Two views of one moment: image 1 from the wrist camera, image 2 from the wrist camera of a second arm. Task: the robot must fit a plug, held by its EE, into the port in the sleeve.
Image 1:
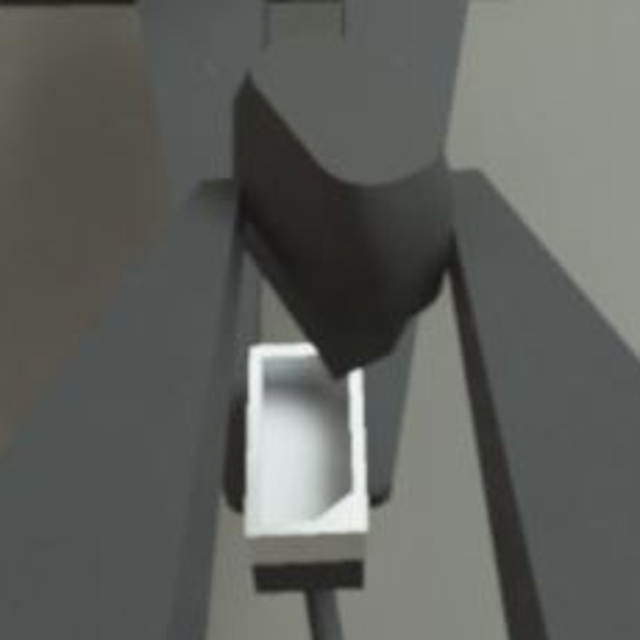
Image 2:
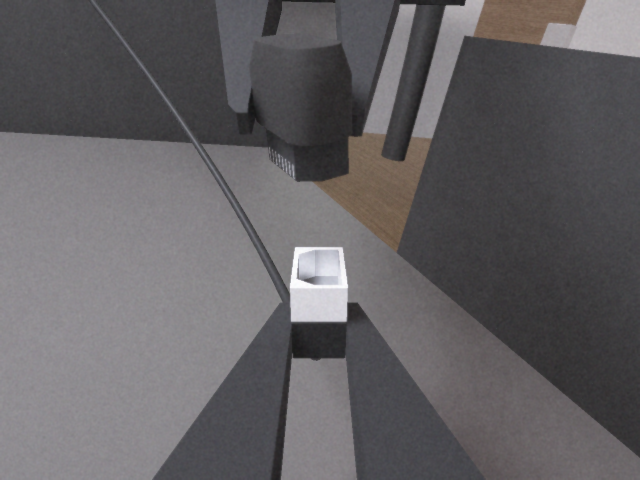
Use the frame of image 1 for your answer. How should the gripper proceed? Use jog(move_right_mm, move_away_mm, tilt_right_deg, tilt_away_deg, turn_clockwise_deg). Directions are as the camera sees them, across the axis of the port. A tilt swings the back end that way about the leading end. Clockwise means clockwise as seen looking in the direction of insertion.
jog(-3.8, -3.7, -3, -10, 29)
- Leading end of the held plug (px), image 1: (331, 289)
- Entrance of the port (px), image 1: (305, 433)
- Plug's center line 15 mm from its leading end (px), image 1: (337, 198)
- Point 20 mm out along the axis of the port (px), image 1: (302, 364)
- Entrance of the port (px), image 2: (318, 265)
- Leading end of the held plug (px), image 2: (304, 164)
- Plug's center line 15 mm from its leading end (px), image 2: (300, 105)
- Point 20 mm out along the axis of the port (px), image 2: (318, 201)
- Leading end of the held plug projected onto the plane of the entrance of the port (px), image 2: (305, 271)
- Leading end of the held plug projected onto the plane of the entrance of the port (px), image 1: (332, 405)
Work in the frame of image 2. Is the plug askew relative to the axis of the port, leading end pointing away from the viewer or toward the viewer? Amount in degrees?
10° away
